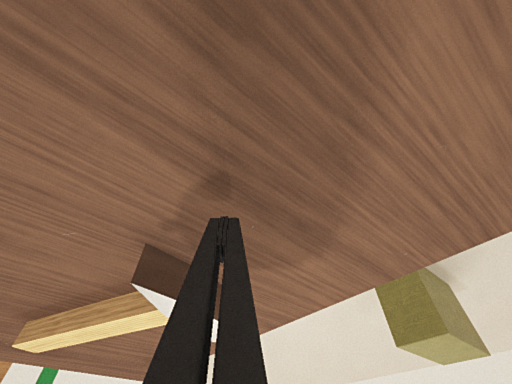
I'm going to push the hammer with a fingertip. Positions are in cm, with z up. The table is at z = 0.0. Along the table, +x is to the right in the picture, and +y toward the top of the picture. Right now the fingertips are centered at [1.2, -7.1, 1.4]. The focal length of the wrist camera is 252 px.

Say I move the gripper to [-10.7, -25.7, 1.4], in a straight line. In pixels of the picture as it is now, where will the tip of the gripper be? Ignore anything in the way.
[121, 347]

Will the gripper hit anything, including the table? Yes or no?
Yes
